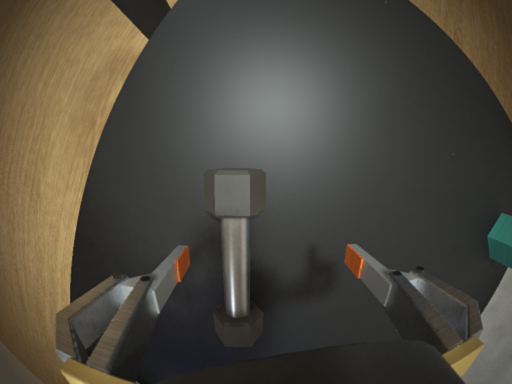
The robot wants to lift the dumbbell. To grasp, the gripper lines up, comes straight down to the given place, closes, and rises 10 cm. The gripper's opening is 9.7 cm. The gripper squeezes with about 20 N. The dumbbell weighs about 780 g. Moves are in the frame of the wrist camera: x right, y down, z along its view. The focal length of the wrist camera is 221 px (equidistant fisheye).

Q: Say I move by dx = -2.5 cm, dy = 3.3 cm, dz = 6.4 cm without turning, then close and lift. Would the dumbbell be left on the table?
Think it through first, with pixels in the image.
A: Open fingertips: [185, 268] and [290, 270]
Their height above the table: 1.8 cm
Way in: clear.
The fingers overlap it by 1.6 cm from their tips.
Width at the pads: 2.3 cm
Once gripped, the pads press on it head-on.
Weight: about 780 g
Center of mass: [236, 266], 0.6 cm horizontally from the middle of where it's gripped
The pads can hold that.
Answer: No.

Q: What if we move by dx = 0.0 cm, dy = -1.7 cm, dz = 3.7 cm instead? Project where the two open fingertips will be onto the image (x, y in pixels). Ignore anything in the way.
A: [202, 220] and [328, 220]

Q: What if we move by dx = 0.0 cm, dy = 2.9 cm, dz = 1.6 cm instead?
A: [198, 287] and [333, 285]
